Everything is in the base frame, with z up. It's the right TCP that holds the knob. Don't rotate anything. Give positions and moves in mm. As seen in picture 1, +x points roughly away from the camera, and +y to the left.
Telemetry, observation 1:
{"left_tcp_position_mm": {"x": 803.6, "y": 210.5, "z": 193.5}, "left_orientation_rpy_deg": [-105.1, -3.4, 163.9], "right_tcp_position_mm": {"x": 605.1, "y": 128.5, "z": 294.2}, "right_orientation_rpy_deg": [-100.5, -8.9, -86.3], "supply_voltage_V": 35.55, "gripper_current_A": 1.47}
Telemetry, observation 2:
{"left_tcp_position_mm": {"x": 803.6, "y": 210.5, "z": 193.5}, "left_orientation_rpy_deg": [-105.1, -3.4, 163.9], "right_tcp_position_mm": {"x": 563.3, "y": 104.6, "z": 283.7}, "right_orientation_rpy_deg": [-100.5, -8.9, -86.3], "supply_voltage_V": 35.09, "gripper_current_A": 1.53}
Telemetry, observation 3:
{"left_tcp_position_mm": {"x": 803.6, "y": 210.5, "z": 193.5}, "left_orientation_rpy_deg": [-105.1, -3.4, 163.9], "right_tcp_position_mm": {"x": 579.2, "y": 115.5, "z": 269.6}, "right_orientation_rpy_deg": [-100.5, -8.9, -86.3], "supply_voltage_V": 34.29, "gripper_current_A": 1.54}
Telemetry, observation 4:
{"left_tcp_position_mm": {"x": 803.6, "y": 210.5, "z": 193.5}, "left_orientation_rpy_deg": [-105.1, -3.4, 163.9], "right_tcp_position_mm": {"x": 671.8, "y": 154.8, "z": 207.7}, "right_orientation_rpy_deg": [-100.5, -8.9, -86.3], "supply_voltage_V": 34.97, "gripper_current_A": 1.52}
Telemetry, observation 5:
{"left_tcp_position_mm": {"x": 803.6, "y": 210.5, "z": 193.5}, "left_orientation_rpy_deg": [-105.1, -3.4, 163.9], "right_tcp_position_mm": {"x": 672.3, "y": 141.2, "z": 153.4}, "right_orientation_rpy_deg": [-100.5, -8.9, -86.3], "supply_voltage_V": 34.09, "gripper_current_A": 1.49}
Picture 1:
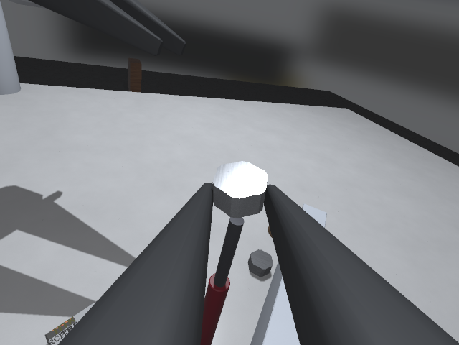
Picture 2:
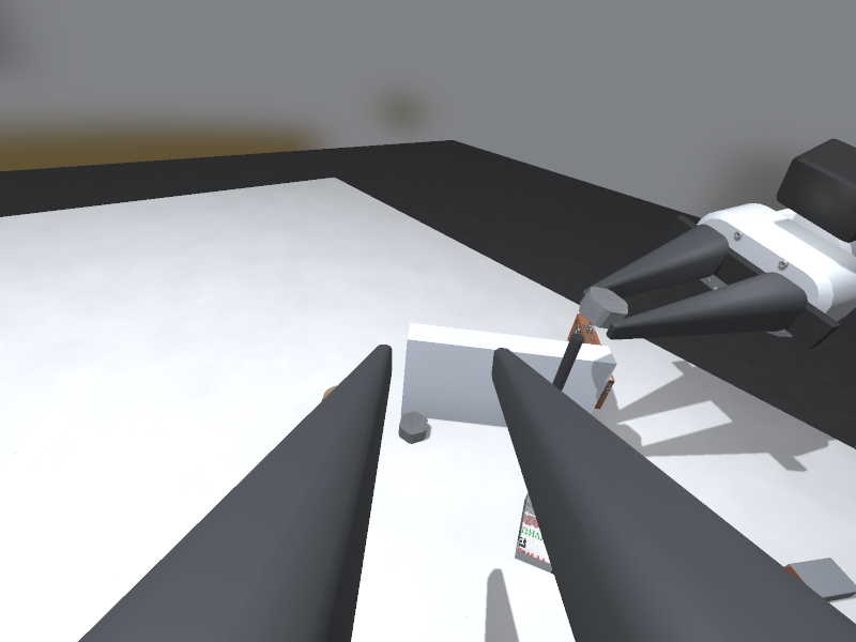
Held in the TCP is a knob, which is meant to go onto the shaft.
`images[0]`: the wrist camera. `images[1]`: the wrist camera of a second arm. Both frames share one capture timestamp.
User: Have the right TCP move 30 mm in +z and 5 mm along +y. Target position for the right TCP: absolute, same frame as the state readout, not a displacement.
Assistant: {"x": 672.3, "y": 146.2, "z": 183.4}
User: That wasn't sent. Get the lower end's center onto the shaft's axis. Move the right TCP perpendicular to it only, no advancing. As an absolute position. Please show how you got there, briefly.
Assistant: Now at {"x": 672.3, "y": 141.2, "z": 153.4}
Move by {"x": 5.2, "y": -2.8, "z": 0.0}
x: 672.3 + 5.2 = 677.5
y: 141.2 - 2.8 = 138.4
z: 153.4 + 0.0 = 153.4
Final answer: {"x": 677.5, "y": 138.4, "z": 153.4}
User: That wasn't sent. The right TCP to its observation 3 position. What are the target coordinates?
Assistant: {"x": 579.2, "y": 115.5, "z": 269.6}
